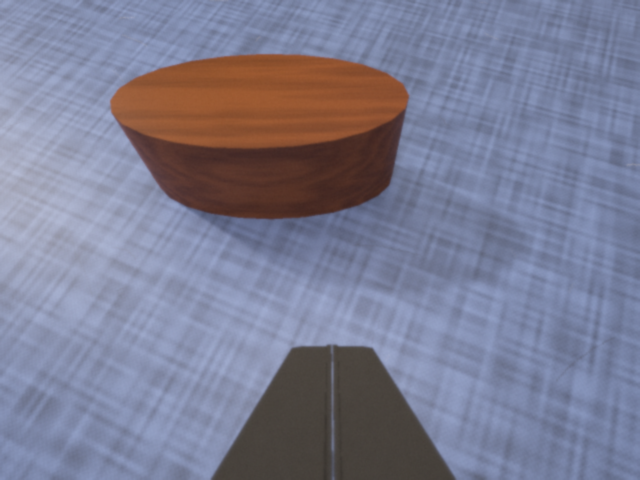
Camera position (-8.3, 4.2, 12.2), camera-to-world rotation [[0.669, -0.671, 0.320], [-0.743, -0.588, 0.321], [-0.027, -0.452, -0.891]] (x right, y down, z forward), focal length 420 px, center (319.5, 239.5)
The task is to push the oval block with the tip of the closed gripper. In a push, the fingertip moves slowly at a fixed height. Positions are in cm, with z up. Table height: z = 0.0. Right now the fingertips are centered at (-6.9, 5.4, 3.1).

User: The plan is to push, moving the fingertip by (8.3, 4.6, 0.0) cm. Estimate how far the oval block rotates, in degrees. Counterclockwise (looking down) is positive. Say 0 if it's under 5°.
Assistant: 34
